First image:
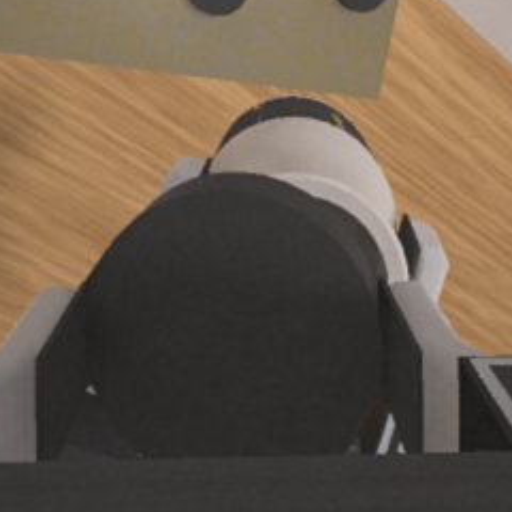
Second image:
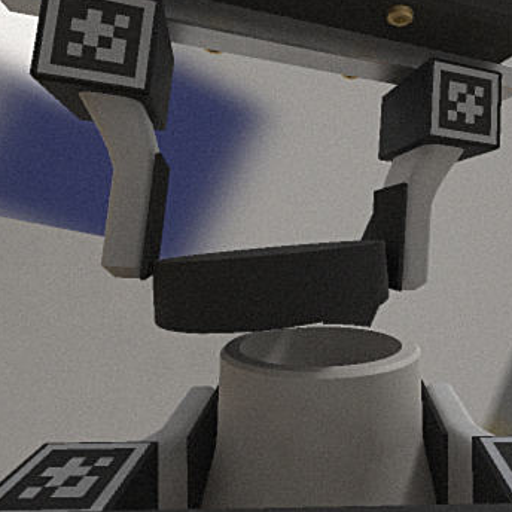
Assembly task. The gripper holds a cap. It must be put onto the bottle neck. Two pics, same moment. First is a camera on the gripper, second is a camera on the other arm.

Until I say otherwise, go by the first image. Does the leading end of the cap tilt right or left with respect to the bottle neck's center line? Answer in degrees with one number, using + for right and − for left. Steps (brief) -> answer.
Leading end at [239, 307]
10 mm back along its center line: [228, 338]
If it were straight, that would be at [234, 339]
The difference has a component of 6.0 px left
At about 6.72 px/mm, that's 6.0 / 6.72 = 0.9 mm
Its back end leans asin(0.9 / 10) = 5° that way, so its leading end points right
=> 5
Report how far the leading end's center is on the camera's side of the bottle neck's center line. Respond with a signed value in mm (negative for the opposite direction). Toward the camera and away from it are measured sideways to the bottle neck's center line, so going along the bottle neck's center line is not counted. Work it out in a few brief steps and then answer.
The first image: leading end at [239, 307], bottle neck at [295, 286]
The second image: leading end at [276, 305], bottle neck at [321, 342]
Let g be the gap along the axis, d the offset away from the first image's camera, and s the offset to the right in the first image
s ≈ -9.2 mm
In the first image it looks 3.2 mm out along the axis: 0.41 g + 0.91 d + 0.09 s = 3.2
In the second image it looks 7.2 mm out along the axis: 0.97 g - 0.23 d + 0.04 s = 7.2
Solving: g = 8.0 mm, d = 0.8 mm
=> -0.8
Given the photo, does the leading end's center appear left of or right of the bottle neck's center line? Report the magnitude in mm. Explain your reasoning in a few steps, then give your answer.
Leading end at [239, 307], bottle neck at [295, 286]
Gap along the axis ≈ 8.0 mm
Pushed straight on, it lands at [243, 285]
Its miss has a component of 52.1 px left
Scale that way ≈ 5.64 px/mm
Offset = 52.1 / 5.64 = 9.2 mm
=> left, 9.2 mm
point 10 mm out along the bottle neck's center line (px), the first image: [296, 314]
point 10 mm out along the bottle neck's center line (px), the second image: [321, 293]
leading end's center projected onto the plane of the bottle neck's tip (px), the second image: [276, 346]
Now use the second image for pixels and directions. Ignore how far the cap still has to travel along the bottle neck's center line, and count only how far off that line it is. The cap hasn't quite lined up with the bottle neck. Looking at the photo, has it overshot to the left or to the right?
It has overshot to the left.
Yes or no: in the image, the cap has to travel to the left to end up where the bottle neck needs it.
No
